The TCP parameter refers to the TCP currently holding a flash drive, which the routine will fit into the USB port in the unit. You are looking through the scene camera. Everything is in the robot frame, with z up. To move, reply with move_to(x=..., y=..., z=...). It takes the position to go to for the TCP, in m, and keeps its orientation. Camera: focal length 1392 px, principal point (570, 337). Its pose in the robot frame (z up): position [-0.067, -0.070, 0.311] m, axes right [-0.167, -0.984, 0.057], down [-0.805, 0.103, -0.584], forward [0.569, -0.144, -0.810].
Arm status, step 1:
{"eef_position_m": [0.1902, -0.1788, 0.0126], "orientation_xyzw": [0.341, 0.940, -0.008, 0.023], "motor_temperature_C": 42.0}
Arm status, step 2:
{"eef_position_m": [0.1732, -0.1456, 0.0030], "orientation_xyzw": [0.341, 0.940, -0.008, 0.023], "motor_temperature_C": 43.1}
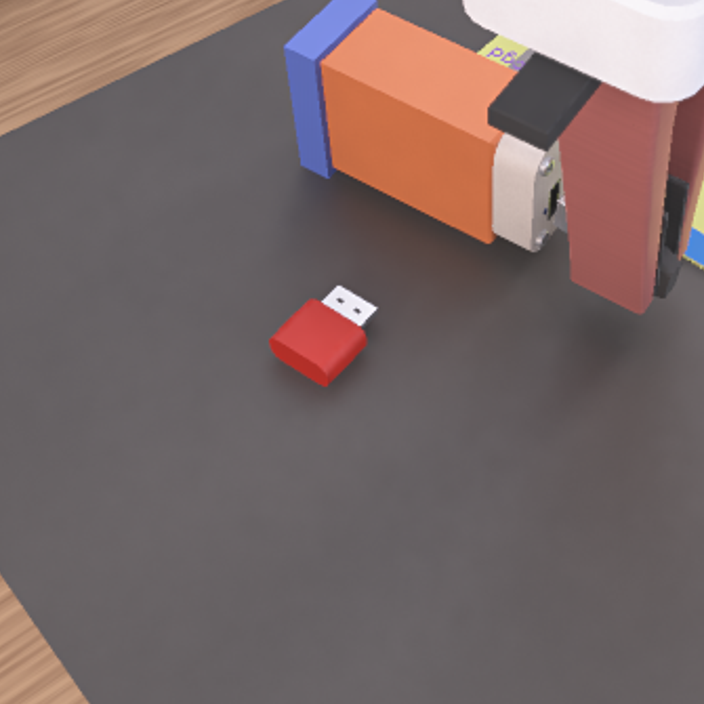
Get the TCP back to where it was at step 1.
move_to(x=0.1902, y=-0.1788, z=0.0126)
